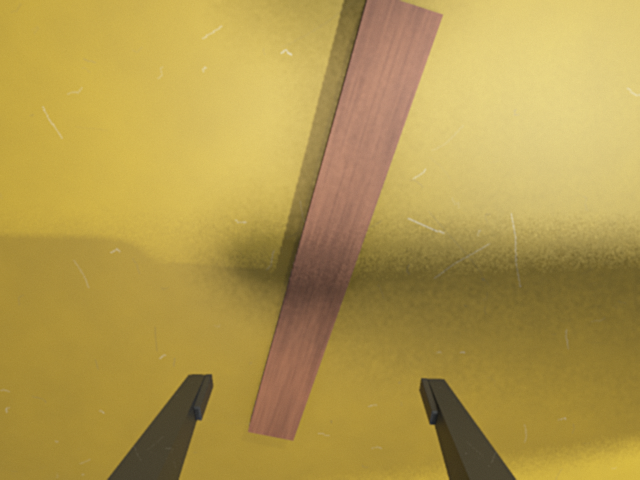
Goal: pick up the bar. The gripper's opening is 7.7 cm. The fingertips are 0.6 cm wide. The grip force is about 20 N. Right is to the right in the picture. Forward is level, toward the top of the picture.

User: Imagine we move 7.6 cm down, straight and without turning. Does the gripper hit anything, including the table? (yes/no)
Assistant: no
